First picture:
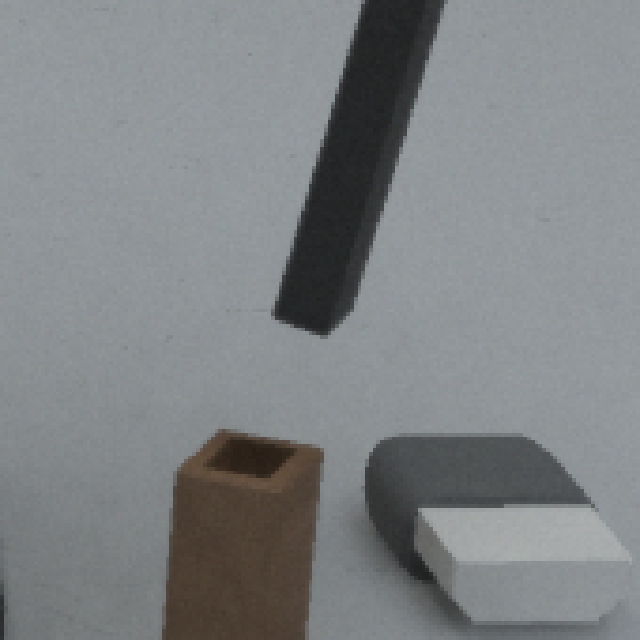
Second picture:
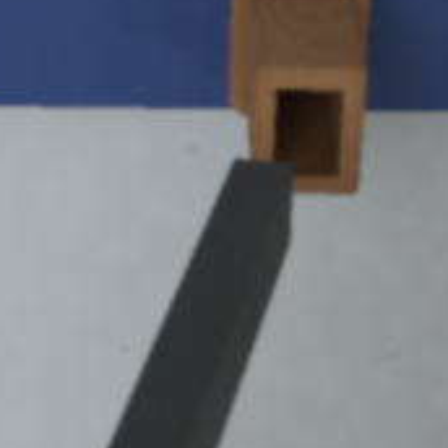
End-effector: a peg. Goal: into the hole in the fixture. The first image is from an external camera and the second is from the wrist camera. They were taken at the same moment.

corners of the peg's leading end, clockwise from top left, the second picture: [234, 155], [295, 161], [291, 241], [232, 235]
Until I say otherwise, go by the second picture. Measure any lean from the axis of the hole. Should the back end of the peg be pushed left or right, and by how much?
Right, 10.9°
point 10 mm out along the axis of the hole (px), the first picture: [258, 365]
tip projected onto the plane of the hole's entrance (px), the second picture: [259, 133]
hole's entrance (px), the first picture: [250, 458]
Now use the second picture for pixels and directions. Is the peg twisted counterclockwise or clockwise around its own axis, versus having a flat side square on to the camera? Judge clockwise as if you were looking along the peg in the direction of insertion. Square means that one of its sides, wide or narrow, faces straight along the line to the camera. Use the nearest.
counterclockwise
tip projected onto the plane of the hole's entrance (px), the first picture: [297, 466]
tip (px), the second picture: [263, 199]
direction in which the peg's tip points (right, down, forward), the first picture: [-0.23, 0.85, 0.47]
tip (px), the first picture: [311, 317]
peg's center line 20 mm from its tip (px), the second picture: [226, 292]
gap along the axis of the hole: 16.0 mm
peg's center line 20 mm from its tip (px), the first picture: [365, 133]
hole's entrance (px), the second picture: [307, 133]
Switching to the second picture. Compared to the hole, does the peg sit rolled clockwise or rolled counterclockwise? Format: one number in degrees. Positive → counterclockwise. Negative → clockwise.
0.0
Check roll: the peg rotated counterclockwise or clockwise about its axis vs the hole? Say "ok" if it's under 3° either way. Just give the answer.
ok
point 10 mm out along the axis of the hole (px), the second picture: [311, 173]
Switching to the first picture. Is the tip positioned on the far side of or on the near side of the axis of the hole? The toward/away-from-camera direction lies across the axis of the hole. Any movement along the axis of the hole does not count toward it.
near side
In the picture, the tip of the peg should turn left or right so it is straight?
right
